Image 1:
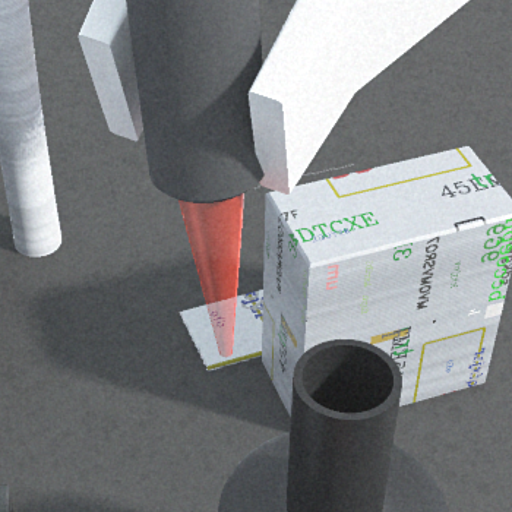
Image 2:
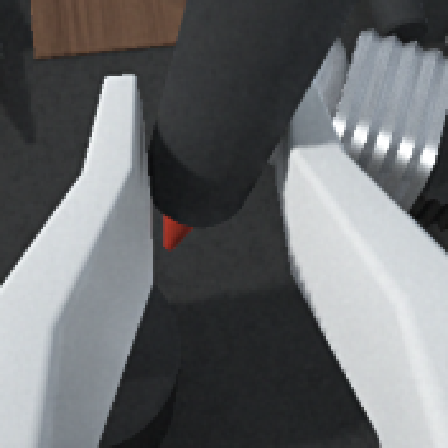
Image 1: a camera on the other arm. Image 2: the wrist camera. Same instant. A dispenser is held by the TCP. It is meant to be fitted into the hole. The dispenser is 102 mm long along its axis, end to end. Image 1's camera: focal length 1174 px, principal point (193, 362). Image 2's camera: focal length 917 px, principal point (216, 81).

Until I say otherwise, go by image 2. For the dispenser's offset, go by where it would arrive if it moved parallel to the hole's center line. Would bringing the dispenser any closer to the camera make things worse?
No
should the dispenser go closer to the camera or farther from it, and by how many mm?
closer to the camera, 5.9 mm
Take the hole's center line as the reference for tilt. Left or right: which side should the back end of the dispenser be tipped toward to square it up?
Left
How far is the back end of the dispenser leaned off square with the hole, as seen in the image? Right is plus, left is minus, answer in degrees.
5°
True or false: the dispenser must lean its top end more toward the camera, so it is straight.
False
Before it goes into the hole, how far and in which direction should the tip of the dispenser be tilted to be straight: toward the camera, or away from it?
3° toward the camera
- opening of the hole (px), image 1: (347, 378)
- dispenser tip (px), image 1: (226, 352)
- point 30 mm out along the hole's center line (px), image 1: (364, 221)
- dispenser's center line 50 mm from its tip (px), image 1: (195, 33)
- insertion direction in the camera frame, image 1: [0.03, 0.68, 0.74]
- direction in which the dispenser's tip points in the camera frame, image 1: [0.09, 0.74, 0.67]
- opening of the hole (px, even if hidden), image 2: (72, 296)
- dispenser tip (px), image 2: (169, 245)
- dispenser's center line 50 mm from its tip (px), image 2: (219, 119)
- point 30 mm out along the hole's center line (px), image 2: (58, 230)
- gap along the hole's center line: 4.5 mm
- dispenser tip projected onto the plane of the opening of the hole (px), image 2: (169, 254)
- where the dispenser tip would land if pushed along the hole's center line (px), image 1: (226, 373)
